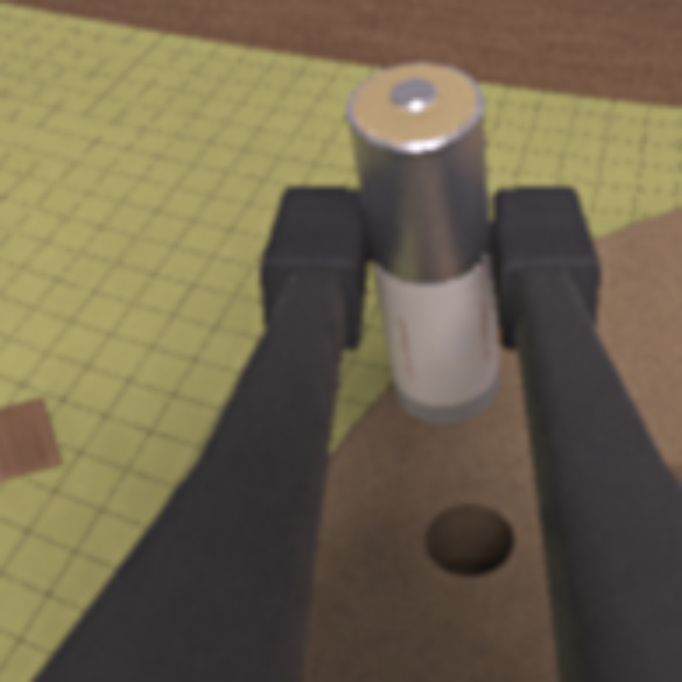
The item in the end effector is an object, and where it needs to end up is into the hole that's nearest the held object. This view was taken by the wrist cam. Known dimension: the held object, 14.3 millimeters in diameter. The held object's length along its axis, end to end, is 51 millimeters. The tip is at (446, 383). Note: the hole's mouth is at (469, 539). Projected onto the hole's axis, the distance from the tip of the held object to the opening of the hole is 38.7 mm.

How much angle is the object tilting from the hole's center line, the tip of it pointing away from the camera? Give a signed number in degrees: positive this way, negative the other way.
4

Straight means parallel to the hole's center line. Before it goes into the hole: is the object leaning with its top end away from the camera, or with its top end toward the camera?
toward

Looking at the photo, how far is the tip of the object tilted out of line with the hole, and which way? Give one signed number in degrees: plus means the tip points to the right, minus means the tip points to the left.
4°

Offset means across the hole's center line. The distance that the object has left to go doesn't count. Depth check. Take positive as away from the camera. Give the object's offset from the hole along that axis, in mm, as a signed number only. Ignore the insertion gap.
+2.7

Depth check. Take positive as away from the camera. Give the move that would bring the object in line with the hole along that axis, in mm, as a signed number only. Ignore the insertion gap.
-2.7
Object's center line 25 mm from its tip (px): (432, 263)
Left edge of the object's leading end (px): (394, 383)
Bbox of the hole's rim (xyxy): [424, 503, 515, 577]
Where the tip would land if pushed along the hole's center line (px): (444, 525)
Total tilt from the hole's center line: 6°
